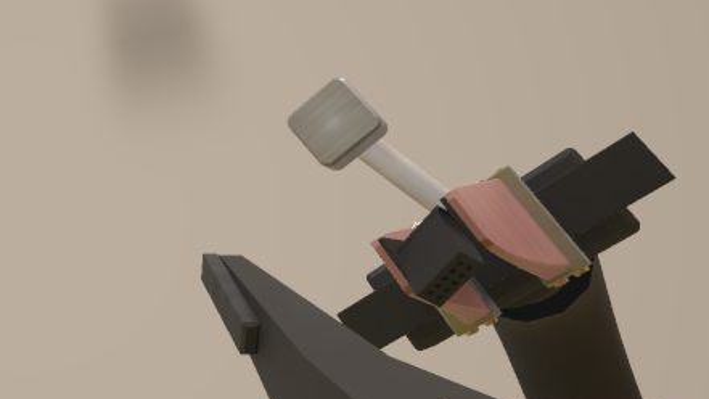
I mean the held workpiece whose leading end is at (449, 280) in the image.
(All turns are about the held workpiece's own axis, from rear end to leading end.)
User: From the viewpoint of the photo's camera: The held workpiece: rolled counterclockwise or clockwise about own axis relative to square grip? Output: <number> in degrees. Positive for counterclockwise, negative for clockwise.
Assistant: 18
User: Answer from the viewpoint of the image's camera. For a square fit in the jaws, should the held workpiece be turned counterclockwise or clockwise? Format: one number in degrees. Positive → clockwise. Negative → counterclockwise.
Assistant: 18
